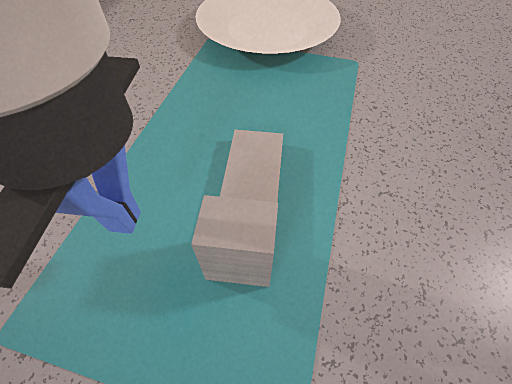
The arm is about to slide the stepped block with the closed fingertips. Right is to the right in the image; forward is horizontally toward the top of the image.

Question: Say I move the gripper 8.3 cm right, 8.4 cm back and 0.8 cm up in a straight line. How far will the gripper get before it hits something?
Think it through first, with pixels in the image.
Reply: Path of the gripper's tip: [124, 220] to [254, 374]
Height above the table: 5.2 cm to 6.0 cm
Nothing is in the way.
Answer: All the way
